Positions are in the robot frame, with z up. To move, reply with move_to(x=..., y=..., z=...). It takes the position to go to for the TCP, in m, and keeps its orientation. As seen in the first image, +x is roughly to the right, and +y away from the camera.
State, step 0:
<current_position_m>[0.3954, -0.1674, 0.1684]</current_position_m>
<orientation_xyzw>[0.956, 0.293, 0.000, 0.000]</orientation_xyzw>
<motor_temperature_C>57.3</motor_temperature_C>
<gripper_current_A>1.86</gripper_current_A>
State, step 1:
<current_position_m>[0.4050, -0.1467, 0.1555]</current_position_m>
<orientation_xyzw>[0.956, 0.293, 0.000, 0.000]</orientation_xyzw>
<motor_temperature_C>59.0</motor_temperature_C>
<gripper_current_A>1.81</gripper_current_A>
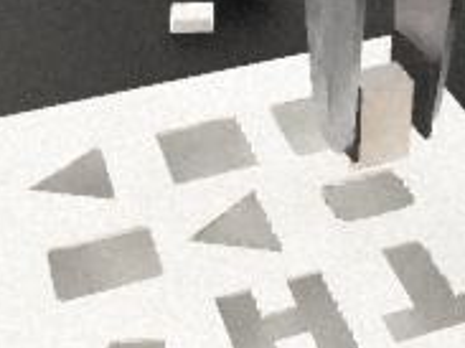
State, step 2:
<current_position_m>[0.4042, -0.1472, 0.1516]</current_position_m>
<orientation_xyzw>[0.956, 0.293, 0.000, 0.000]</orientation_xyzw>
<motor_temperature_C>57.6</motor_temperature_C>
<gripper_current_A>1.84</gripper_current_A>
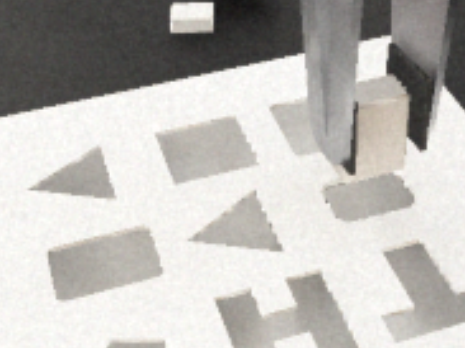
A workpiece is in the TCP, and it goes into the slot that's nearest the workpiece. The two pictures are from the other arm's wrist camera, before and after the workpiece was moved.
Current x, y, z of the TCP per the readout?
[0.4042, -0.1472, 0.1516]
